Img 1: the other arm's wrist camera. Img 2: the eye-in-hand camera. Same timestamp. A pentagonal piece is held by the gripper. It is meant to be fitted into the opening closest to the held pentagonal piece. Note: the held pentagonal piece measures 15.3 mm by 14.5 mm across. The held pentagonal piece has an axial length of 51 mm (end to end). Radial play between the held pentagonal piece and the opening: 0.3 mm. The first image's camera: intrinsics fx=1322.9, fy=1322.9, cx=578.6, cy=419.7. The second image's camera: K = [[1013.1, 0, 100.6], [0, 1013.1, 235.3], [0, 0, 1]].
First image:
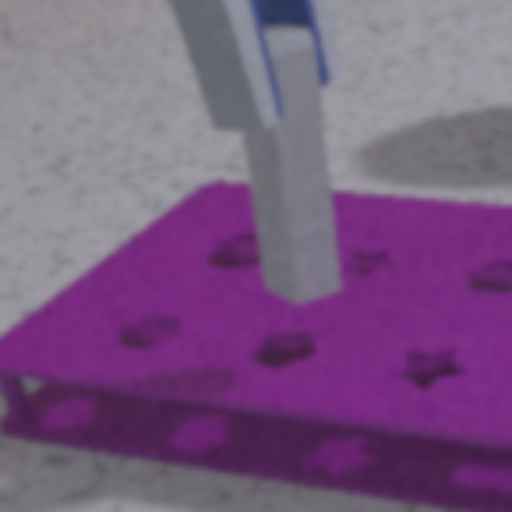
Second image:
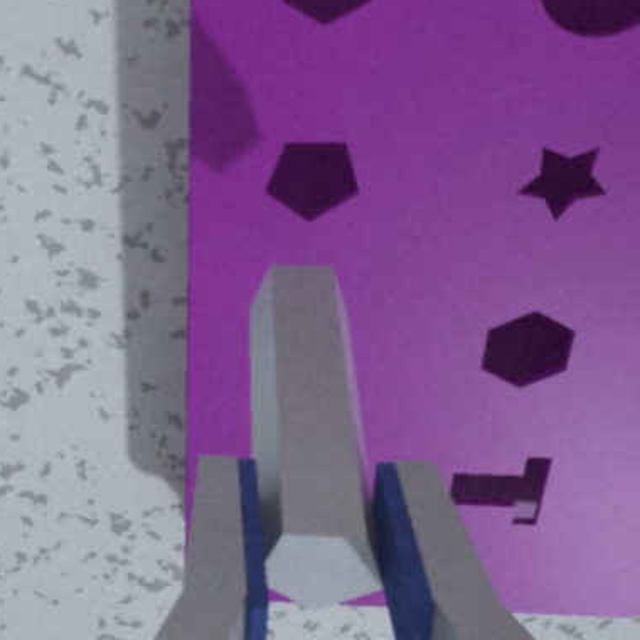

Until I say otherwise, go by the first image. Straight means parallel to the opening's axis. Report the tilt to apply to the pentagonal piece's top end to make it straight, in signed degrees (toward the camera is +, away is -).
-5°

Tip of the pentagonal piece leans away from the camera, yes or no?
Yes

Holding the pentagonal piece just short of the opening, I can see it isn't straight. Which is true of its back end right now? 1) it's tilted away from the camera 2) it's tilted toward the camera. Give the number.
2

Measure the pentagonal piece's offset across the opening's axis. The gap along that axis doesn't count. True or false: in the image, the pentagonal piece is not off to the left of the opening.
True

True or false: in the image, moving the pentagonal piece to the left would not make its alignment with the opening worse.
True

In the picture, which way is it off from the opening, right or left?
right

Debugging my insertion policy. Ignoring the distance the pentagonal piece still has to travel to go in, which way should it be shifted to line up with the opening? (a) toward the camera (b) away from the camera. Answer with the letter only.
b

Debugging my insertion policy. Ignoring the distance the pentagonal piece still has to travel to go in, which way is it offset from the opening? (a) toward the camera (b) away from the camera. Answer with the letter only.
a

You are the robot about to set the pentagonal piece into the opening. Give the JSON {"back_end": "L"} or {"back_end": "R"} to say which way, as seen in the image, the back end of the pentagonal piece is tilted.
{"back_end": "R"}

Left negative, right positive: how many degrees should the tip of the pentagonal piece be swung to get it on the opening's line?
4°

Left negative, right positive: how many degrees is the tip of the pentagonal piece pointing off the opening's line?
-4°
